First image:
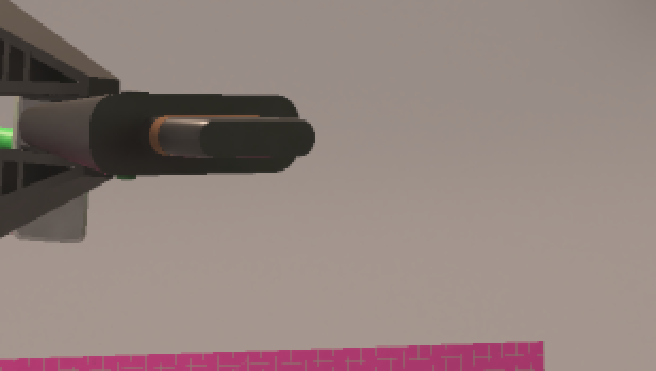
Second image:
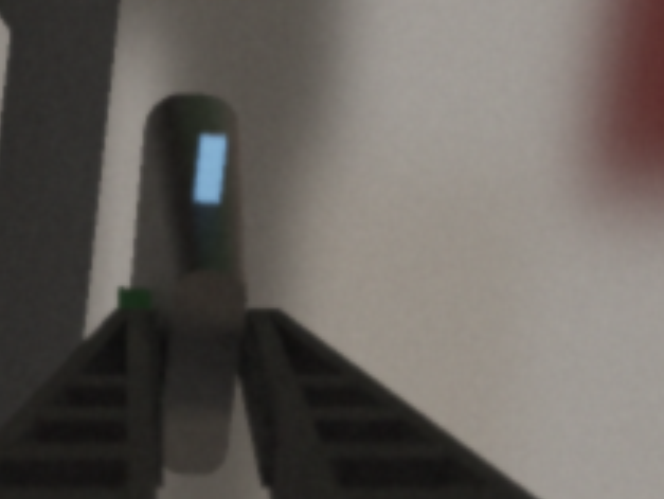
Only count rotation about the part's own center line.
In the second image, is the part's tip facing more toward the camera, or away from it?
Away
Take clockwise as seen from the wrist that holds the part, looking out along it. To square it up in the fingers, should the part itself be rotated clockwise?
No
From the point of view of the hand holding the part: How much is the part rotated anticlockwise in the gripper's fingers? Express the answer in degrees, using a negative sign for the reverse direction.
-5
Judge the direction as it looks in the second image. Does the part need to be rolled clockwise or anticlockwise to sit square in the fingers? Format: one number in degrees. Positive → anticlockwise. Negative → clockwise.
5
